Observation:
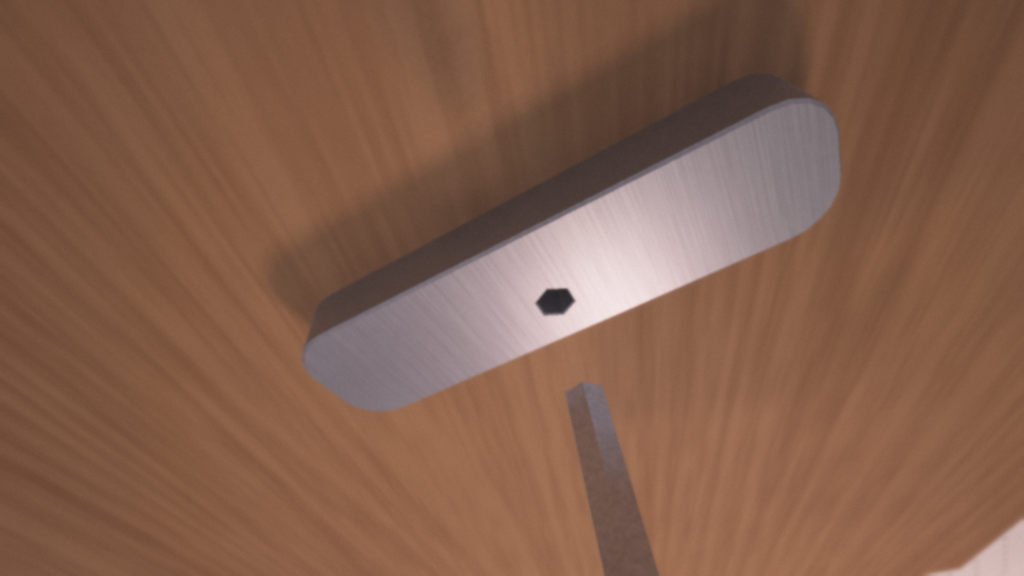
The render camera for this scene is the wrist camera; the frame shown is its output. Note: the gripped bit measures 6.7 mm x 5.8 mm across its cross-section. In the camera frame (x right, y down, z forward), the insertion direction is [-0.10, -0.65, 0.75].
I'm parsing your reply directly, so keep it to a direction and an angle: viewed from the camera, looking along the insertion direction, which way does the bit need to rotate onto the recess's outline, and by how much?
counterclockwise 16°
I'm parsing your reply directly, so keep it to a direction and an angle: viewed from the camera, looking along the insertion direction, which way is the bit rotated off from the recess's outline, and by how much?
clockwise 16°
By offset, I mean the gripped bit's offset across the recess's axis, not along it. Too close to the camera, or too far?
Too far.
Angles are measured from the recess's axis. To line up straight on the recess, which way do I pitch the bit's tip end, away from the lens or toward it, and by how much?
Toward the lens, 5°
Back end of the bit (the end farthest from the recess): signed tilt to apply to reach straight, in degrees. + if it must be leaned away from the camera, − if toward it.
5°
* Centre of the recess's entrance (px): (555, 302)
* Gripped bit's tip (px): (584, 394)
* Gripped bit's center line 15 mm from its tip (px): (606, 481)
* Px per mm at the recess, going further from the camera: 3.9
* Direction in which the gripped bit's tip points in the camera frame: [-0.07, -0.59, 0.80]
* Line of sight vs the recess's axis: 43°
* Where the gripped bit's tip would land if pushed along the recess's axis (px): (561, 305)
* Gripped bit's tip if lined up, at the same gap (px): (577, 391)
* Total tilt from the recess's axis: 5°
